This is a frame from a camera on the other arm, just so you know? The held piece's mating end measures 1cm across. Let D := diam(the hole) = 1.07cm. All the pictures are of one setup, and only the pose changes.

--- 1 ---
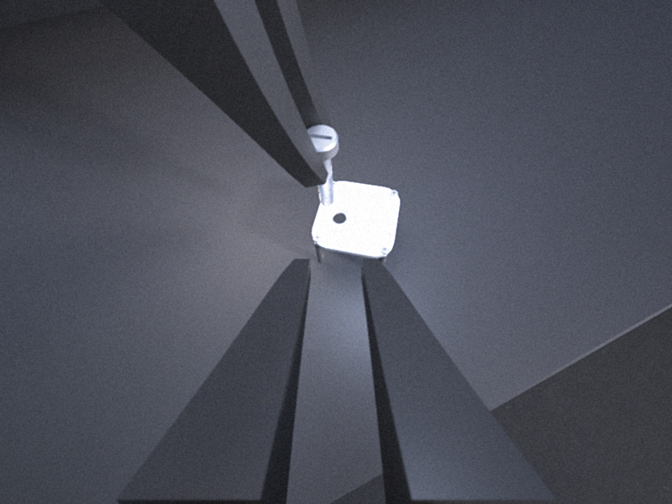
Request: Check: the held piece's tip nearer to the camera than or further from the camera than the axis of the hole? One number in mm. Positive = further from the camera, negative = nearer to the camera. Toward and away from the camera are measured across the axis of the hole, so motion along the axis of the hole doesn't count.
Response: +1.4
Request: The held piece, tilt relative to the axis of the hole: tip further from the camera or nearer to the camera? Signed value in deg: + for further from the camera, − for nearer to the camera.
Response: +3.1
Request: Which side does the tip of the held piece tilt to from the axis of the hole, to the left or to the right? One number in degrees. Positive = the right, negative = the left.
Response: +0.8
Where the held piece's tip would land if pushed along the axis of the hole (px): (328, 215)

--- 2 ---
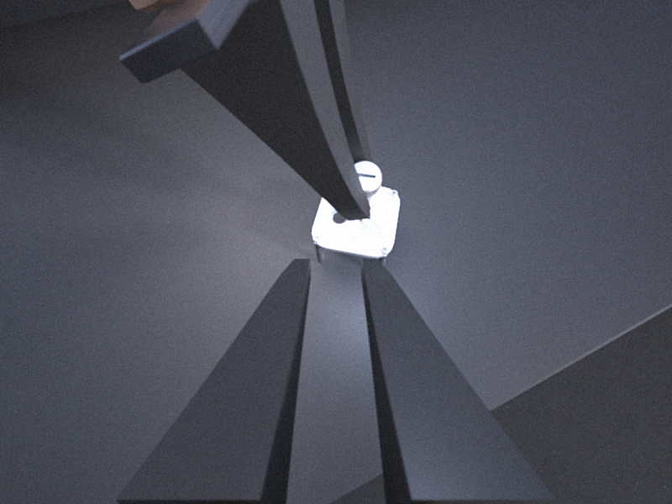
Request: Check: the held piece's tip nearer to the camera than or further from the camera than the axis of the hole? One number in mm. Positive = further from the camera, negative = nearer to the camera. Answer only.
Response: -4.1
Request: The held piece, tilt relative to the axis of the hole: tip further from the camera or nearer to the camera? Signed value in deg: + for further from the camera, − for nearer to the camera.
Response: +12.5
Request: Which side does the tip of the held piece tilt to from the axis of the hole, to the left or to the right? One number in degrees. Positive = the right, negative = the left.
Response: +3.2
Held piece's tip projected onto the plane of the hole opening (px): (364, 221)

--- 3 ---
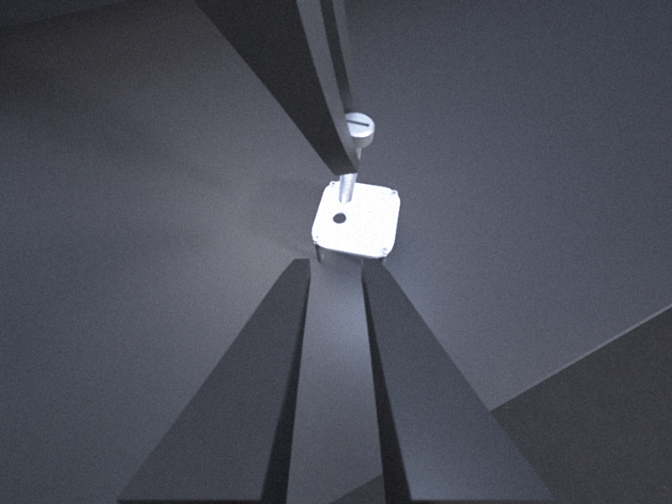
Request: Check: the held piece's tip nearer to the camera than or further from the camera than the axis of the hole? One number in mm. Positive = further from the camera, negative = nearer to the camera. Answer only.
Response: -2.9
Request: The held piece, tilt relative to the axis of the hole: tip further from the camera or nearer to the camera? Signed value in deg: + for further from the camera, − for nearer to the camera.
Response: -2.8
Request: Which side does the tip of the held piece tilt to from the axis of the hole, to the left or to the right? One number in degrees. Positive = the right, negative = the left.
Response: -6.4
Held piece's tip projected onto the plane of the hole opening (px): (345, 219)

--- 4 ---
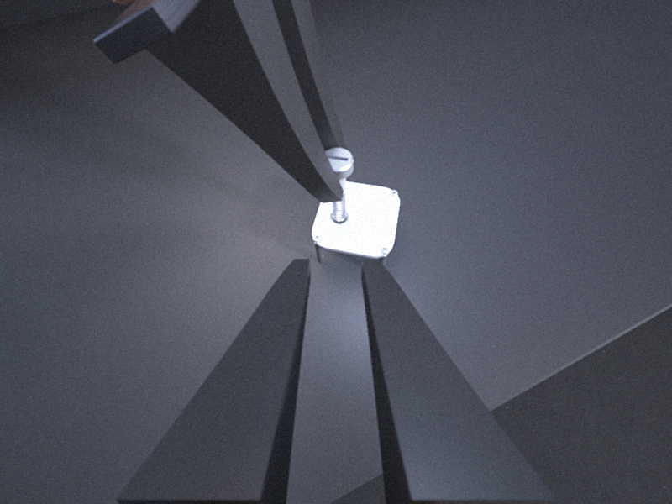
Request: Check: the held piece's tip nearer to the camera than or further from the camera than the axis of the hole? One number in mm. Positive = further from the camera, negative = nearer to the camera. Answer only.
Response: 0.0
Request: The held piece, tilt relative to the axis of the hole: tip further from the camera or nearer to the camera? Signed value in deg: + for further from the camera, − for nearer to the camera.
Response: 0.0
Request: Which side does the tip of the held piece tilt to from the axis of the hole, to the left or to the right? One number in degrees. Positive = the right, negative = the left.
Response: 0.0
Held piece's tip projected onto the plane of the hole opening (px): (339, 216)

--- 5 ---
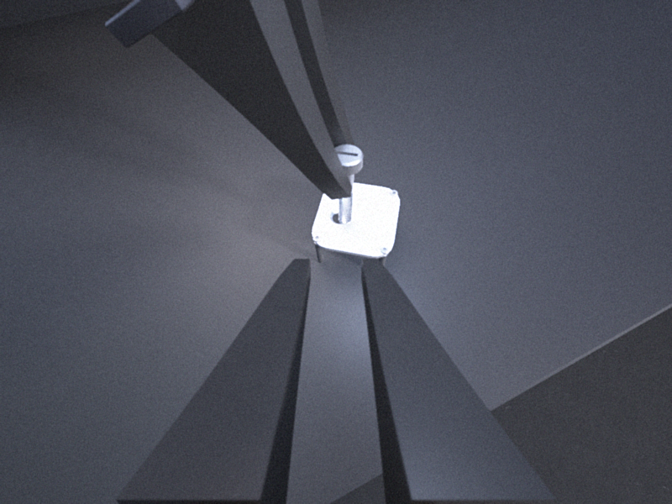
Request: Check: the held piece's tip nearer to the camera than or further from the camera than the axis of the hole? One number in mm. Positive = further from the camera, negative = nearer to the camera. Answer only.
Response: -4.5
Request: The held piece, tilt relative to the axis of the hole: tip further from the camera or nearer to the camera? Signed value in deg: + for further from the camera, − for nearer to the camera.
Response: -6.1
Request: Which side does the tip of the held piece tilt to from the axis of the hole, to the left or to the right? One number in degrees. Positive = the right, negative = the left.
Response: -1.4
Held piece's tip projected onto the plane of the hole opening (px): (345, 221)

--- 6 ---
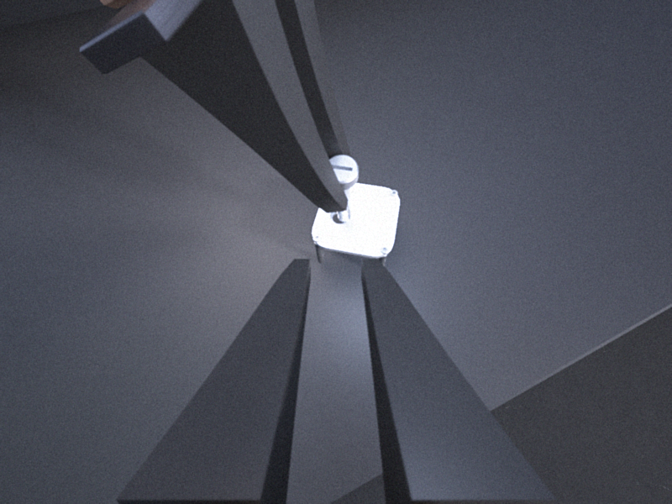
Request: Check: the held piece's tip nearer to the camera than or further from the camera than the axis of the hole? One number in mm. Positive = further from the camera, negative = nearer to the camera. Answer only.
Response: -2.2
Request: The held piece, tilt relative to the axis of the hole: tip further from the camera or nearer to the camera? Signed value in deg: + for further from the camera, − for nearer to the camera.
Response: +7.9
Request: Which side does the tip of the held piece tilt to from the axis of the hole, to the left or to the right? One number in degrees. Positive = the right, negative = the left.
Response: +1.7
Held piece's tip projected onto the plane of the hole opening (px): (344, 218)

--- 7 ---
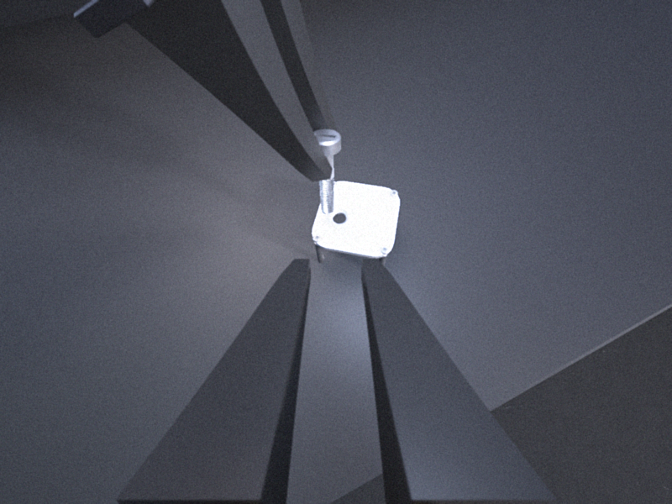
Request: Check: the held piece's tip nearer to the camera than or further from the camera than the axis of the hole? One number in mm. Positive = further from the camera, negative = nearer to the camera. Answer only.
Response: +1.5
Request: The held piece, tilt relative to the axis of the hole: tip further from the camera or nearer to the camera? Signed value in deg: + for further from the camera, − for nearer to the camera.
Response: -13.4
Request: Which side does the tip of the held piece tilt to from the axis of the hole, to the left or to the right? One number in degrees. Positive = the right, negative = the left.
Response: -2.1
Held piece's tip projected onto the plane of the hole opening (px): (328, 215)

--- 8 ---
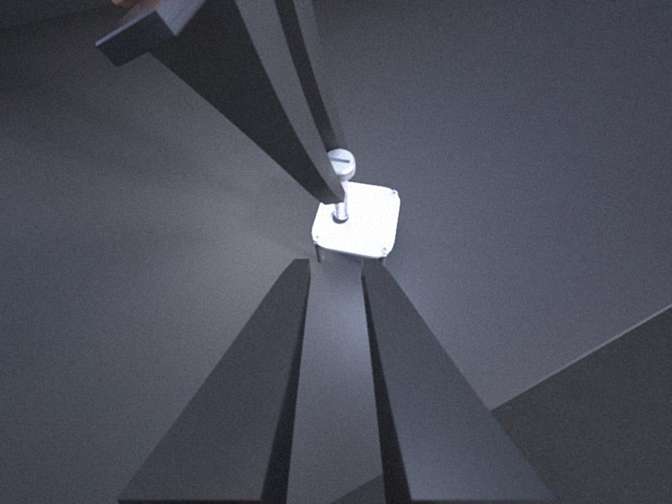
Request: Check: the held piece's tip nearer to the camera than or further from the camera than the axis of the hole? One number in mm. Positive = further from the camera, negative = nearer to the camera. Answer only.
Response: +1.6
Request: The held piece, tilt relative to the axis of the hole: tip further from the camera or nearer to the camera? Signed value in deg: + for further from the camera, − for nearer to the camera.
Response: +3.3
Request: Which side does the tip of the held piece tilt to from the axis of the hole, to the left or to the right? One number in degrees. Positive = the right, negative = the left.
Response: +0.7
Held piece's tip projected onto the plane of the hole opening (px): (341, 214)
